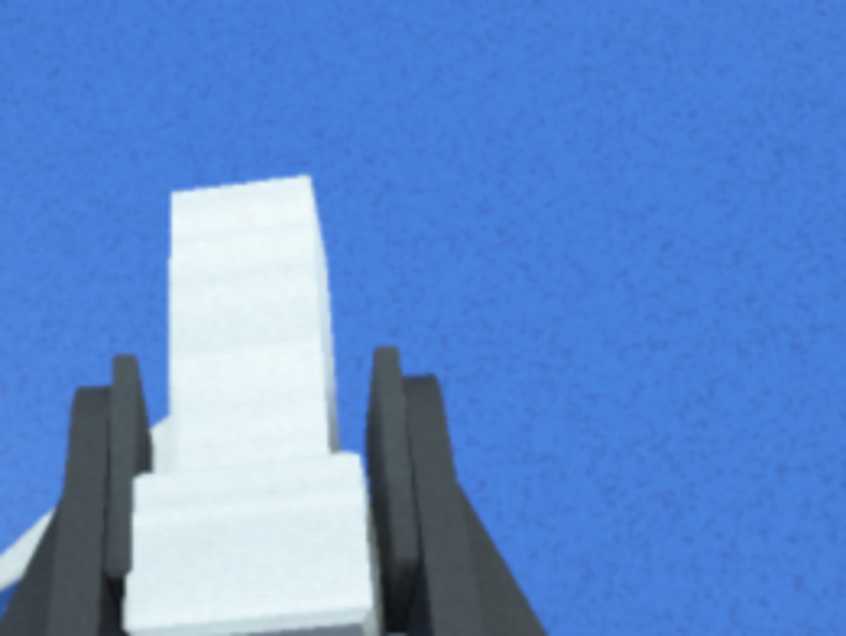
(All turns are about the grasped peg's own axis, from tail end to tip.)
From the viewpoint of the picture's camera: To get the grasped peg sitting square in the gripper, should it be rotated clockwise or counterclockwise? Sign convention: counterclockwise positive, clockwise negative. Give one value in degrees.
-8
